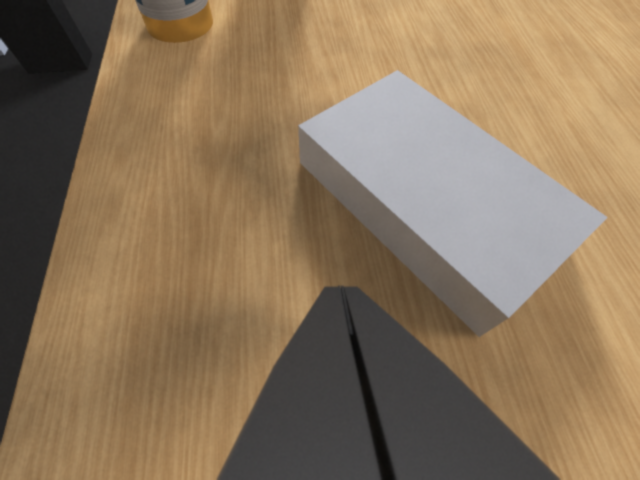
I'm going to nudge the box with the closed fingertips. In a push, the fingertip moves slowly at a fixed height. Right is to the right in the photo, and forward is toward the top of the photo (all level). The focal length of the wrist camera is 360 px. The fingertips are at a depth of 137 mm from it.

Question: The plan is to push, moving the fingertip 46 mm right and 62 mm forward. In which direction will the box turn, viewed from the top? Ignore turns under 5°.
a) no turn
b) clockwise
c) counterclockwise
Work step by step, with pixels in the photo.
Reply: The push goes from [340, 305] to [435, 178].
In the photo, it goes mostly up.
The center of mass is at [433, 186]. Projected to the push's height, it's at [436, 179].
The push's line passes through the center of mass.
Pushing up, through the center of mass, slides it with almost no turn.
Answer: a
